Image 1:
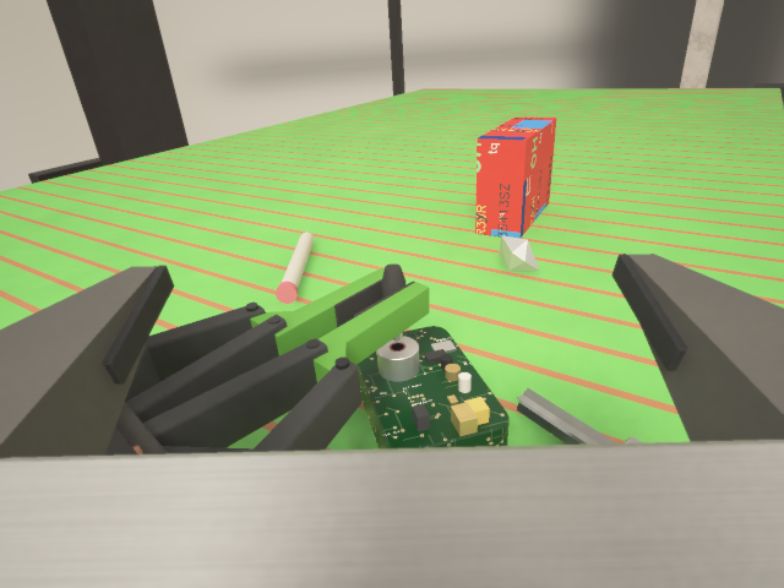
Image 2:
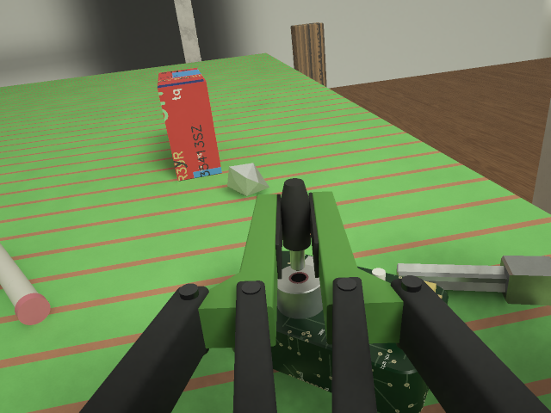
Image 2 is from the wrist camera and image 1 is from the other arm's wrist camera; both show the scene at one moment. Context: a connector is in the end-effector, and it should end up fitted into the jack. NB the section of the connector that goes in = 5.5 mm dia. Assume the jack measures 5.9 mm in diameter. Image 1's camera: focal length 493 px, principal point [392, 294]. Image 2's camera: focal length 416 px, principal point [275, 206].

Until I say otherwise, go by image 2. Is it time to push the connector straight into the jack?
Not yet. Swing the connector's tail end 2° left, pivoting on its leading end. Then slide it straight in.
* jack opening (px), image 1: [397, 346]
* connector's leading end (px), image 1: [397, 338]
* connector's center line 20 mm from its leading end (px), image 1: [394, 300]
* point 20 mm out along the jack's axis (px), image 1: [394, 308]
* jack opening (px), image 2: [298, 277]
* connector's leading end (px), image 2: [297, 267]
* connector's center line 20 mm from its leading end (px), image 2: [295, 222]
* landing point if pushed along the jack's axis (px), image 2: [298, 277]
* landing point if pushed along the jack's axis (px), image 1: [397, 346]
